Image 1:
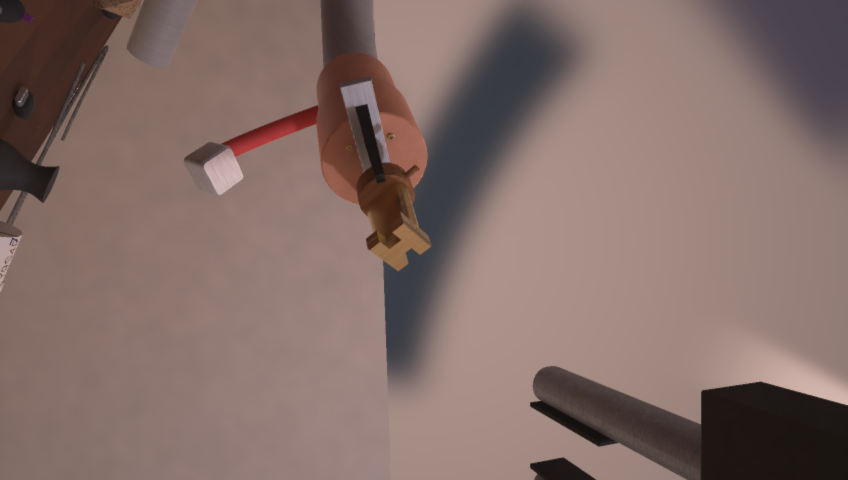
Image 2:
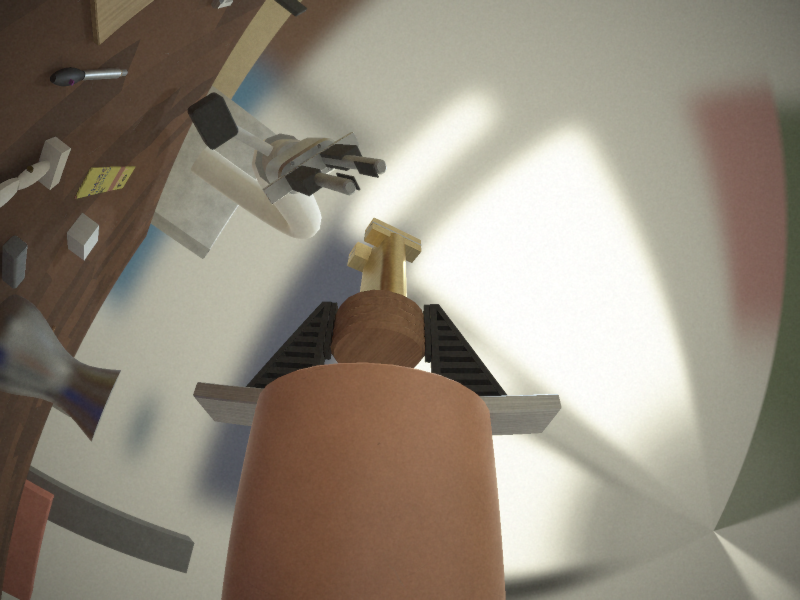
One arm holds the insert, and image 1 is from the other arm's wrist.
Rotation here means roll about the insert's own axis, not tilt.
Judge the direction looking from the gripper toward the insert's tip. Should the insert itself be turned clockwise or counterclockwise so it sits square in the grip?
Counterclockwise

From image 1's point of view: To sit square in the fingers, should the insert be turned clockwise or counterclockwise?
Clockwise

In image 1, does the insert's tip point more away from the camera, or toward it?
Toward

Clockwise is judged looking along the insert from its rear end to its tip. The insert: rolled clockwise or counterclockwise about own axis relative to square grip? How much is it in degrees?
Clockwise, 30 degrees

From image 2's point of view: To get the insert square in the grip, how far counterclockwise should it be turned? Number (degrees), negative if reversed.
+30
